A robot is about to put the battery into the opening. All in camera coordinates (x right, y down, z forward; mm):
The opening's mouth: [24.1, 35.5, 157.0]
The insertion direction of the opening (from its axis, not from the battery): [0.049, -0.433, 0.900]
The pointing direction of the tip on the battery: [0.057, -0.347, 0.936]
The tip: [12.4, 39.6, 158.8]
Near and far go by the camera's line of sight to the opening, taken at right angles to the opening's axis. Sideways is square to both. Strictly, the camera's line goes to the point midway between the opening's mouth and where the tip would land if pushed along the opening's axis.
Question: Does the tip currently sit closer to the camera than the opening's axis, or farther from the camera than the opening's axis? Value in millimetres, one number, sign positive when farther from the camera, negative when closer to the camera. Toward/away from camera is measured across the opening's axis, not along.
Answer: 3.1
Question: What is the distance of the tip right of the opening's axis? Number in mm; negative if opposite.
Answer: -12.1
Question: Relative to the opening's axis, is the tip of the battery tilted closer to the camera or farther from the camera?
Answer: farther
